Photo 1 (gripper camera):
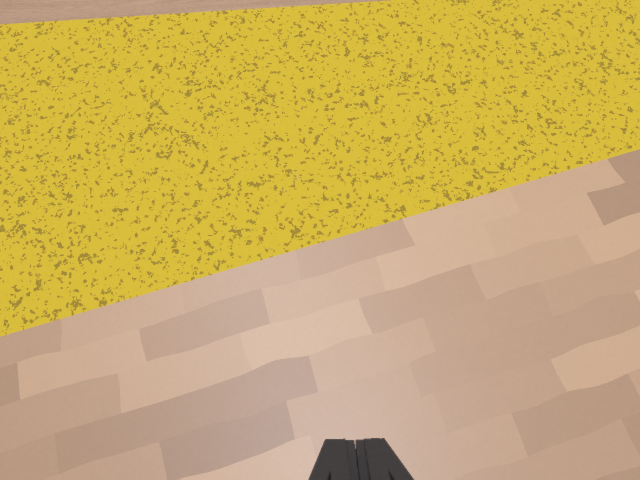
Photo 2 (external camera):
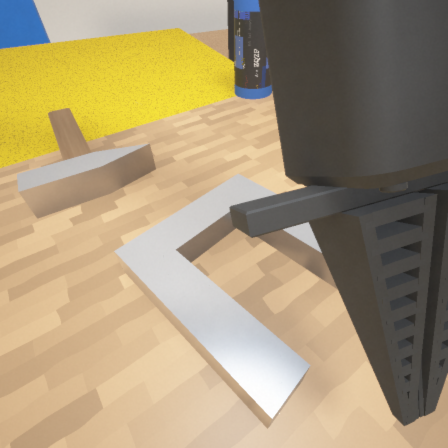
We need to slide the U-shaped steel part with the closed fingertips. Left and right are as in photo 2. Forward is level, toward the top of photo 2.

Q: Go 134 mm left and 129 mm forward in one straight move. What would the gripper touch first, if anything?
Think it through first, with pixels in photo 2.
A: Path of the gripper's tip: [413, 412] to [121, 188]
Height above the table: 50 mm to 50 mm
Nothing is in the way.
Answer: Nothing
